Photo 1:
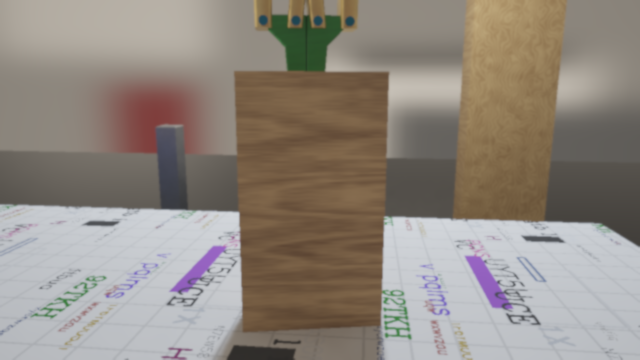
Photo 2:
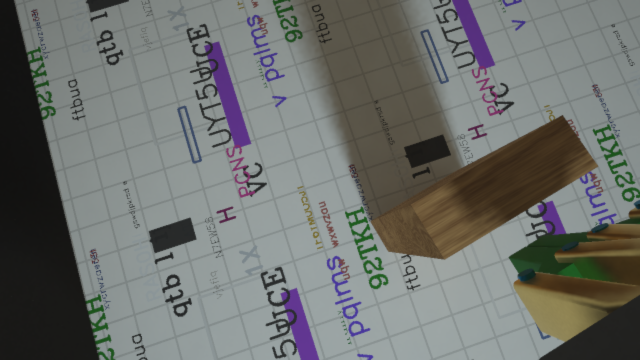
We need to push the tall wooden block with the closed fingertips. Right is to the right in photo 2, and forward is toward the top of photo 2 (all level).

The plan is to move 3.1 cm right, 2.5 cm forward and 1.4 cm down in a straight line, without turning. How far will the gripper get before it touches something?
All the way
